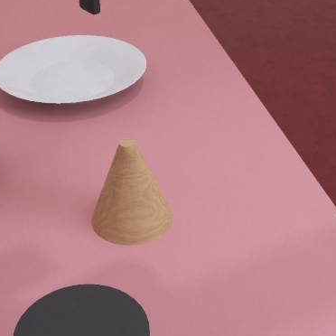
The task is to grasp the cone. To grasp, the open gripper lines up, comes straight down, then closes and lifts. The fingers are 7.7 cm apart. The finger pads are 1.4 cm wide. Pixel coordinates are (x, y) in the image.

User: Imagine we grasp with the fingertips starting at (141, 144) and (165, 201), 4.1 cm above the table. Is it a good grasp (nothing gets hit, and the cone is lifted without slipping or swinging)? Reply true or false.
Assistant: false
